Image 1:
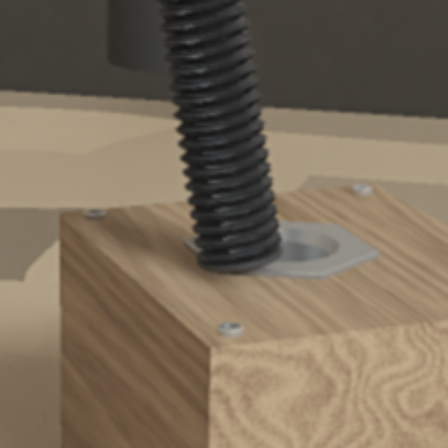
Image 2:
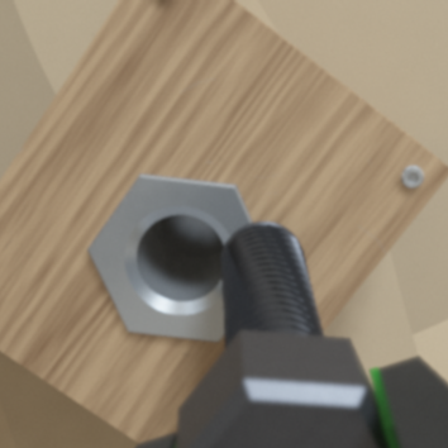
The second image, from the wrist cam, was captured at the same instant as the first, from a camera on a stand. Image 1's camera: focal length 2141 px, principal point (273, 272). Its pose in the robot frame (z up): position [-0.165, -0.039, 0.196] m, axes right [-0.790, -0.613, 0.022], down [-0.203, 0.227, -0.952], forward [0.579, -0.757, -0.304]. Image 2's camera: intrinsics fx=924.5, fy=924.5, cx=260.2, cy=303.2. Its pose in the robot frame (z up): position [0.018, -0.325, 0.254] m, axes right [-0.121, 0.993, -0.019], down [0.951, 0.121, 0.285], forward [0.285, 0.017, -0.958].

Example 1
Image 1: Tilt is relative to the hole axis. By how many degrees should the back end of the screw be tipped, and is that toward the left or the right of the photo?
10°, toward the right.
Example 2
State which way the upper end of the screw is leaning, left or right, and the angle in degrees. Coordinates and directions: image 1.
Left, 10 degrees
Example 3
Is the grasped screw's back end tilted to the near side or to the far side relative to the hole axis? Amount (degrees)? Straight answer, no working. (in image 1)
Far side, 1°
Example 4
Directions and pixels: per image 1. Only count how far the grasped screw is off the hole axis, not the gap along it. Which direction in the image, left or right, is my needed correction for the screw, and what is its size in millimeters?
Right, 7.3 mm
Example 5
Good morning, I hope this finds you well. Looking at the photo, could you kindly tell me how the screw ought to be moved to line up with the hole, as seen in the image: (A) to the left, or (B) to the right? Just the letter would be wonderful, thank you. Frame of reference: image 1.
B
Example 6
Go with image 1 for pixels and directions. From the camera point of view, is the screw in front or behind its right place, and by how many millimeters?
In front, 14.1 mm
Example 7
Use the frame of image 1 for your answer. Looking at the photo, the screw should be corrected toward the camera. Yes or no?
No
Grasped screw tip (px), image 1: (240, 259)
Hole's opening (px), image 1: (281, 244)
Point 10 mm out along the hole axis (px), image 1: (282, 192)
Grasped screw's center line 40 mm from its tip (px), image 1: (206, 37)
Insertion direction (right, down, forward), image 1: [-0.02, 0.95, 0.30]
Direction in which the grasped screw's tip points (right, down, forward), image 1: [0.14, 0.95, 0.28]
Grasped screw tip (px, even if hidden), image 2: (262, 258)
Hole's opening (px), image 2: (180, 261)
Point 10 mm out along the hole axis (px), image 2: (174, 274)
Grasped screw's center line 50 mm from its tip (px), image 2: (281, 394)
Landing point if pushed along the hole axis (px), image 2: (262, 256)
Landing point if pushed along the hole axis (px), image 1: (240, 267)
